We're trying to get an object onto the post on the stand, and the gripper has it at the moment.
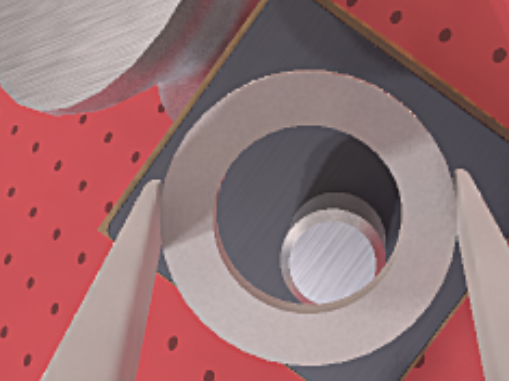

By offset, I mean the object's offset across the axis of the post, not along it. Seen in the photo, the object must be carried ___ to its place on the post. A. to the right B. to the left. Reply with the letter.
A

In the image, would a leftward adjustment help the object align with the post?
No

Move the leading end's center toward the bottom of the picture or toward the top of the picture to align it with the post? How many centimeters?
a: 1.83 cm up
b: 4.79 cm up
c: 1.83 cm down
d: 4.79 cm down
c

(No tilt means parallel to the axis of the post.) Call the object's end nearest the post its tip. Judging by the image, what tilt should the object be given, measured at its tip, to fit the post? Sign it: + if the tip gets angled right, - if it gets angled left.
3°

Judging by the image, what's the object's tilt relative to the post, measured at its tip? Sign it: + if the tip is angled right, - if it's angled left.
-3°
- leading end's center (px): [309, 213]
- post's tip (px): [332, 264]
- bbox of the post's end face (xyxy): [289, 221, 375, 306]
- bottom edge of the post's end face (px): [332, 306]
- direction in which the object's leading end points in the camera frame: [0.00, -0.06, 1.00]
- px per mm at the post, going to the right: 5.0
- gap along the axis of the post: 3.52 cm
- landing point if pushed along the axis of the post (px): [322, 173]
